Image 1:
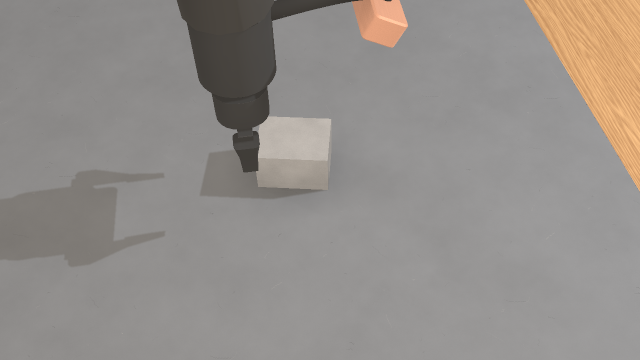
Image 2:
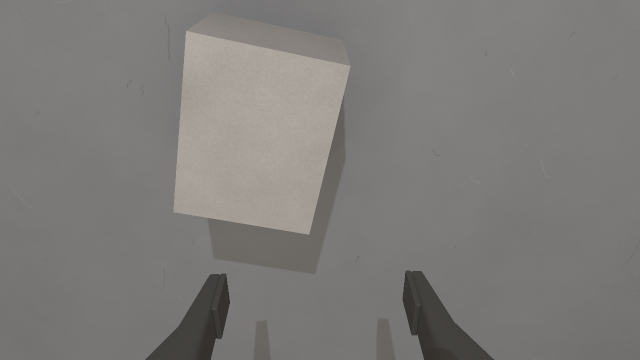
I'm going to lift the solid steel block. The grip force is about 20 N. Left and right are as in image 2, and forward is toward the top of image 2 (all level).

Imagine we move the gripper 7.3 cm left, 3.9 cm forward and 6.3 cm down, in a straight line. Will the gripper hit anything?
Yes
